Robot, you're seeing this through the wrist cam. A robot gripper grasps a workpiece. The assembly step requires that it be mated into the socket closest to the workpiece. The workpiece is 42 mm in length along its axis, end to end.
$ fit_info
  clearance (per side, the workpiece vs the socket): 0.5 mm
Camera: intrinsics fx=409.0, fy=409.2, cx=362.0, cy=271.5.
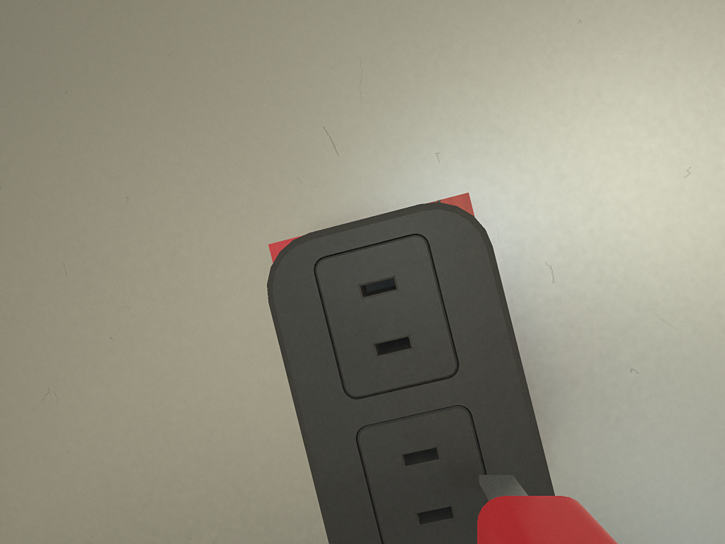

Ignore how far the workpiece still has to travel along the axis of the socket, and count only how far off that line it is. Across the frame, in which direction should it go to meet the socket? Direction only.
left
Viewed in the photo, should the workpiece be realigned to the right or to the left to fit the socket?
Left
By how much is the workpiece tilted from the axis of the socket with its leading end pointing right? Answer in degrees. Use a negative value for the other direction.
-3.9
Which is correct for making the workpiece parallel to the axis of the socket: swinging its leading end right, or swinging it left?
Right
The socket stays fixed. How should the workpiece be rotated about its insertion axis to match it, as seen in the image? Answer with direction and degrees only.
counterclockwise 14.1 degrees
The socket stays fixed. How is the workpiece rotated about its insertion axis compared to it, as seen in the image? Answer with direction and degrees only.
clockwise 14.1 degrees
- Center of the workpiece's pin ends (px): (495, 512)
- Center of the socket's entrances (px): (428, 487)
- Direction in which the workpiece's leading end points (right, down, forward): [0.00, 0.00, 1.00]
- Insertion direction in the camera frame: [0.07, -0.02, 1.00]
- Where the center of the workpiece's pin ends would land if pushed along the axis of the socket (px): (484, 487)
